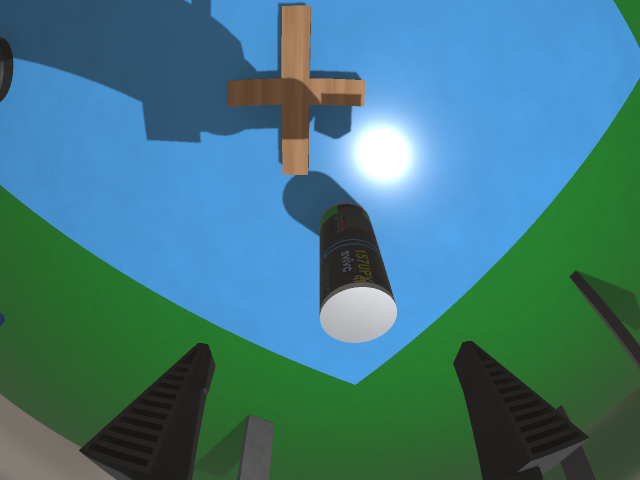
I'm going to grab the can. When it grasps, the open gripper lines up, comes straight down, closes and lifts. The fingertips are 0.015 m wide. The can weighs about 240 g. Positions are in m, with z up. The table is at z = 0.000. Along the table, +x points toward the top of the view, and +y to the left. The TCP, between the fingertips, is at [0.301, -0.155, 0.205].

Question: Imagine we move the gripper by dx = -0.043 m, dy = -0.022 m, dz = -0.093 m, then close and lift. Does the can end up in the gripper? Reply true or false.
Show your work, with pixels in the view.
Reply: Open fingertips: [286, 294] and [429, 293]
Their height above the table: 0.112 m
Way in: clear.
The fingers overlap it by 0.022 m from their tips.
Width at the pads: 0.052 m
Once gripped, the pads press on it head-on.
Weight: about 240 g
Center of mass: [350, 262], 0.002 m horizontally from the middle of where it's gripped
The pads can hold that.
Answer: true

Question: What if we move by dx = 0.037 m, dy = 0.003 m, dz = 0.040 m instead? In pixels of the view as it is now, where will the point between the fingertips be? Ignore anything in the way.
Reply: [337, 392]

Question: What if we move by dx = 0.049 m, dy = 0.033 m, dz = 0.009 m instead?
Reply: [237, 281]

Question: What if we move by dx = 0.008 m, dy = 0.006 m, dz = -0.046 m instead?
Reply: [322, 278]

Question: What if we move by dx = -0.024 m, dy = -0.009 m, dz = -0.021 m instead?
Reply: [351, 355]
